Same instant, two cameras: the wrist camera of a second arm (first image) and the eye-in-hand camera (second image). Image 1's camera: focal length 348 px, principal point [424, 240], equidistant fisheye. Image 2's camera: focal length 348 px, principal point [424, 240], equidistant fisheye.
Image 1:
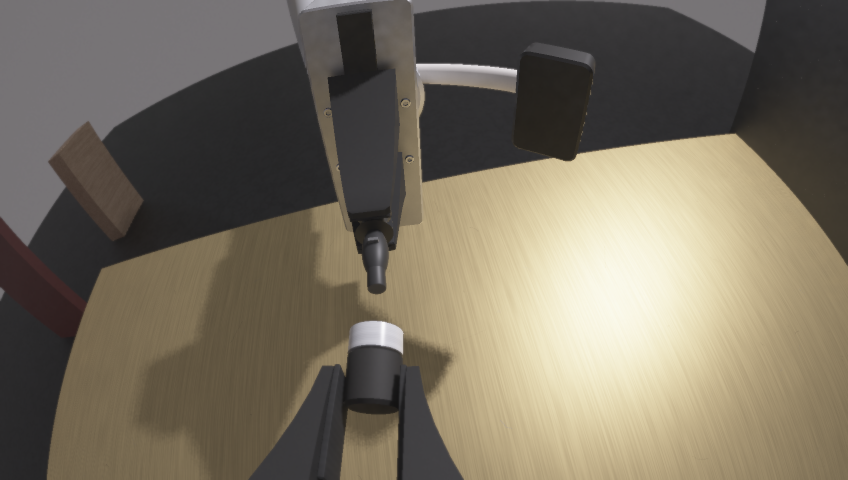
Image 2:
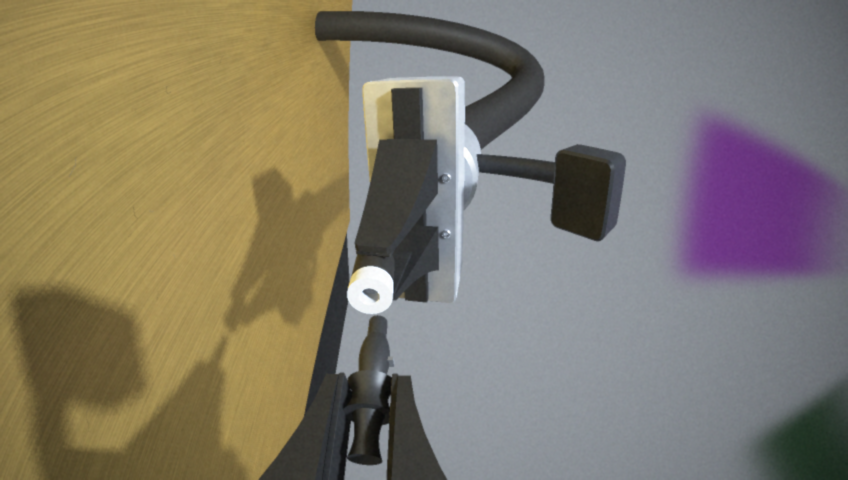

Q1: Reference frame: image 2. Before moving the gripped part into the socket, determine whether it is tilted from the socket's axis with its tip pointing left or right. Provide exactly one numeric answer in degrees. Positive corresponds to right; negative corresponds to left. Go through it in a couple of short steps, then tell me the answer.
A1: Tip at [378, 321]
30 mm back along its center line: [370, 400]
If it were straight, that would be at [371, 394]
The difference has a component of 0.5 px left
At about 3.69 px/mm, that's 0.5 / 3.69 = 0.1 mm
Its rear end leans asin(0.1 / 30) = 0° that way
Answer: 0
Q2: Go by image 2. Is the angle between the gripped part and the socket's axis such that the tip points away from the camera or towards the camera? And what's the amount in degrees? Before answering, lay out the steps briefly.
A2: Tip at [378, 321]
30 mm back along its center line: [370, 400]
If it were straight, that would be at [371, 394]
The difference has a component of 6.8 px away from the camera
At about 2.04 px/mm, that's 6.8 / 2.04 = 3.3 mm
Its rear end leans asin(3.3 / 30) = 6° that way, so its tip points towards the camera
Answer: 6° towards
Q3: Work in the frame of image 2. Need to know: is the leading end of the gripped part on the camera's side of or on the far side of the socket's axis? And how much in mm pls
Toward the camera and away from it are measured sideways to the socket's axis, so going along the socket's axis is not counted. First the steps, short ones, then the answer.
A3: Image 2: tip at [378, 321], socket at [369, 296]
Image 1: tip at [377, 289], socket at [376, 333]
Let g be the gap along the axis, d the offset away from image 2's camera, and s the offset to the right in image 2
s ≈ 4.1 mm
In image 2 it looks 7.6 mm out along the axis: 0.62 g + 0.78 d - 0.02 s = 7.6
In image 1 it looks 14.0 mm out along the axis: 0.91 g - 0.16 d + 0.39 s = 14.0
Solving: g = 13.5 mm, d = -0.9 mm
Answer: 0.9 mm to the camera's side
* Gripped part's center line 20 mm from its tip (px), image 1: [374, 242]
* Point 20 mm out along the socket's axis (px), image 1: [379, 279]
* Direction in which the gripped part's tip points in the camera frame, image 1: [0.13, 0.73, -0.67]
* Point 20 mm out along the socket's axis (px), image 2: [364, 335]
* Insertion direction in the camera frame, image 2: [-0.03, -0.48, 0.88]
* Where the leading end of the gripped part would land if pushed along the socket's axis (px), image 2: [381, 296]
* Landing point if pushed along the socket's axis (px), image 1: [374, 327]
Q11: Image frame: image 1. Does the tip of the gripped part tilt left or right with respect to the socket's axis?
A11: Right
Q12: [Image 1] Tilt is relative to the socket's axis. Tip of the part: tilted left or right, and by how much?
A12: Right by 6°
